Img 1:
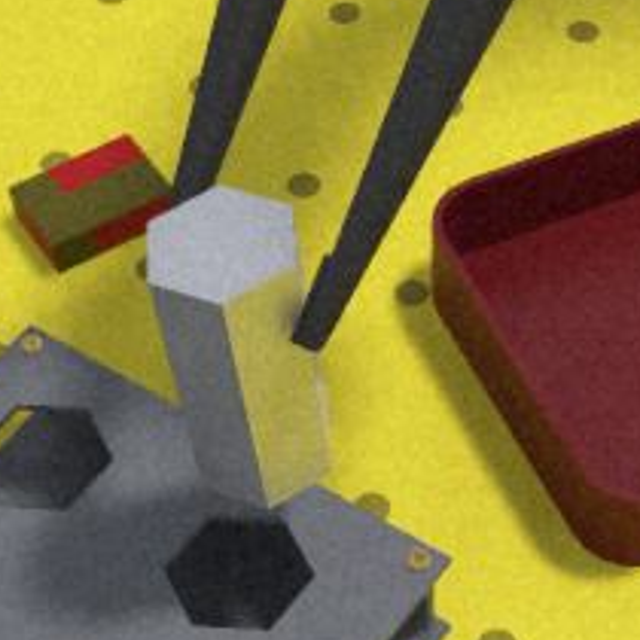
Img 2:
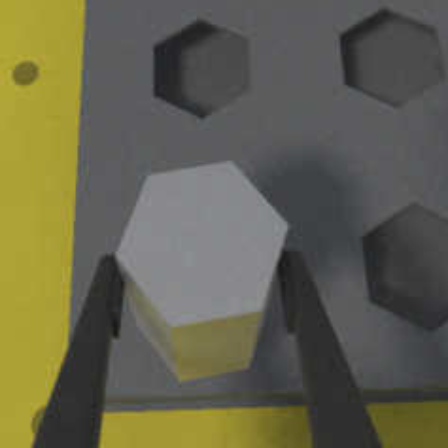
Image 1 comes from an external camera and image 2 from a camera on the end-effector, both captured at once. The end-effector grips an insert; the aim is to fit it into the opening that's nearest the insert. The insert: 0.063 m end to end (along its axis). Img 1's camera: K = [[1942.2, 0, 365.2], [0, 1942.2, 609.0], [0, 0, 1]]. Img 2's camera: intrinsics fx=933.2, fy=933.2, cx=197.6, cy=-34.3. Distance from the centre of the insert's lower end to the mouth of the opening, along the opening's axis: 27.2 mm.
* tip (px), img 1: [266, 450]
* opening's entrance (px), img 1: [238, 571]
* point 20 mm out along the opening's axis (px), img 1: [230, 521]
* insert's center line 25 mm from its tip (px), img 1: [249, 374]
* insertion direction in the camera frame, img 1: [0.03, 0.54, 0.84]
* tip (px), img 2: [203, 313]
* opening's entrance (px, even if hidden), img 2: [206, 274]
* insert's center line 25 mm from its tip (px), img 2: [203, 288]
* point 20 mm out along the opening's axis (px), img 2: [199, 255]
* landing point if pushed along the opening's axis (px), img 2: [212, 334]
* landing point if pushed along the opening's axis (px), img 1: [275, 522]

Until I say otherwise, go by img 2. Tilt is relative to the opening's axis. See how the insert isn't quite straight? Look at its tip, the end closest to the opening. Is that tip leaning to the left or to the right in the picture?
Left

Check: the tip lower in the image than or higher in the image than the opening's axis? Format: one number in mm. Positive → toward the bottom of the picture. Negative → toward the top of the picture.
16

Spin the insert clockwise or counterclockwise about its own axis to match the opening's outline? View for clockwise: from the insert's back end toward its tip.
counterclockwise

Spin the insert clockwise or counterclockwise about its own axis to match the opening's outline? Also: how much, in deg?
counterclockwise, 21°

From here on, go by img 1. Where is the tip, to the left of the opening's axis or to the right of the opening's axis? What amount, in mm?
right, 10 mm

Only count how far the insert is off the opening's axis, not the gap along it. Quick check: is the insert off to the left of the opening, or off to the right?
It's off to the right.
